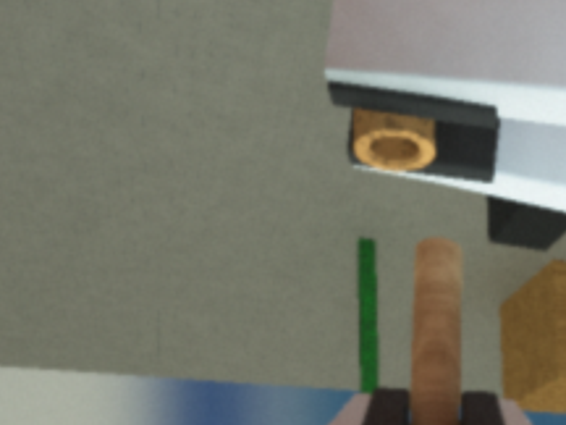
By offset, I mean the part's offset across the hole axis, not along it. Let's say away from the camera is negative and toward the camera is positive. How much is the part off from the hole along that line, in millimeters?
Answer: +3.9 mm

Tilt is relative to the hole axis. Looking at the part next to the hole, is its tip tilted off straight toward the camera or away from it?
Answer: Its tip is tilted off away from the camera.

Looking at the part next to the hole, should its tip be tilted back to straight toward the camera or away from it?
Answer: Its tip should be tilted back toward the camera.

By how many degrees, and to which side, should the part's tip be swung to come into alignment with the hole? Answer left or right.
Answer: 2.9 degrees, left

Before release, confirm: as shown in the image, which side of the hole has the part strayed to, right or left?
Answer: Right

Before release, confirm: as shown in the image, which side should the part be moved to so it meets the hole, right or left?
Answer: Left

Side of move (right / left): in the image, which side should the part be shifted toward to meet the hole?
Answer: Left
